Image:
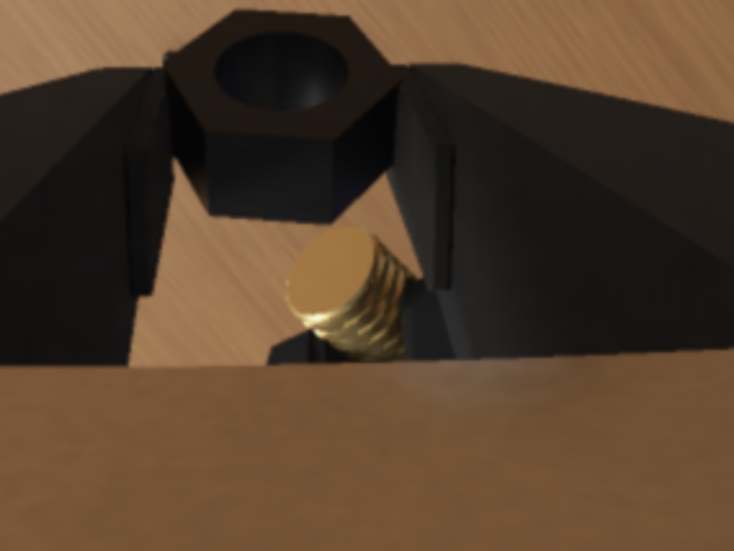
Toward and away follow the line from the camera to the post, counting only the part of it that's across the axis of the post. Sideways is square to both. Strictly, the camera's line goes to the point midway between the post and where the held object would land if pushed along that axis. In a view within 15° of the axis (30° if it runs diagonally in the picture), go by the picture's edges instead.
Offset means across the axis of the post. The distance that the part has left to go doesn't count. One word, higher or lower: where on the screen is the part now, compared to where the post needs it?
higher

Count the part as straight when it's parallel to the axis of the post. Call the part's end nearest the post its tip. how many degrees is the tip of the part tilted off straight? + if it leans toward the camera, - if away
-16°

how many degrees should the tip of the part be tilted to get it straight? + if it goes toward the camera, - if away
+16°

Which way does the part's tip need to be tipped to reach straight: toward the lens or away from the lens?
Toward the lens, by 16°.

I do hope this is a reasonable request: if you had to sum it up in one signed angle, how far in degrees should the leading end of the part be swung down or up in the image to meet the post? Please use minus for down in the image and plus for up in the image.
+33°

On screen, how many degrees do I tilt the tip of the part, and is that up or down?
33°, up

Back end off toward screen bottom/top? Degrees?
Toward screen top, 33°
